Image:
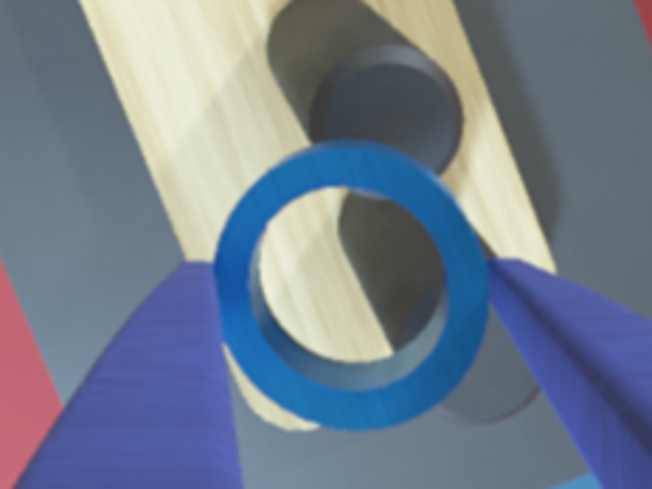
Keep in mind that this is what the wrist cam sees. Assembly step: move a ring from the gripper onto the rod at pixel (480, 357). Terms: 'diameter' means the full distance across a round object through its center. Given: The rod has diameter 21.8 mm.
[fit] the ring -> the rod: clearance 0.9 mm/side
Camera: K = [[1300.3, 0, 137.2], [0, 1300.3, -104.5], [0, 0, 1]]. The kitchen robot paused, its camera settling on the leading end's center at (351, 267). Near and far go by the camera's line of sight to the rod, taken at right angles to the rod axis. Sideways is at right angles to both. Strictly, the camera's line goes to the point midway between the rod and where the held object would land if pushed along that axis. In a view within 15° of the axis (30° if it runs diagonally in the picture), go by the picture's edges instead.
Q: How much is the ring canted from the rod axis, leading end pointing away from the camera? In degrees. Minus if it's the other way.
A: 15

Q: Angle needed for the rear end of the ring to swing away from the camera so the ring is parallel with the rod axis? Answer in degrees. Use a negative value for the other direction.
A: 15

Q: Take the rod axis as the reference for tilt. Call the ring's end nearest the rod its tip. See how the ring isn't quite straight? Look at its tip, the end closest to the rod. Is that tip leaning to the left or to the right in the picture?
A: Right

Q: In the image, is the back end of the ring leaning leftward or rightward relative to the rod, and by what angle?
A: Leftward, 5°

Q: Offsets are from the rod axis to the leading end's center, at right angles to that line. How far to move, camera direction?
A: 24.9 mm away from the camera.

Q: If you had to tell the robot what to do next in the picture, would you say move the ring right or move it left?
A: I'd say move it right.

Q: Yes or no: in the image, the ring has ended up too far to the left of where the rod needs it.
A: Yes

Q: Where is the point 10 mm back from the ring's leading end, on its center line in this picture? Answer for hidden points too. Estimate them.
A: (348, 281)

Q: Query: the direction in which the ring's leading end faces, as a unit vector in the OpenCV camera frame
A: [0.19, 0.11, 0.98]

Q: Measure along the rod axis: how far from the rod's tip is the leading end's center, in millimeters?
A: 11.3 mm

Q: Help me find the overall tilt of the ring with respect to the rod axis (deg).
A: 16 deg
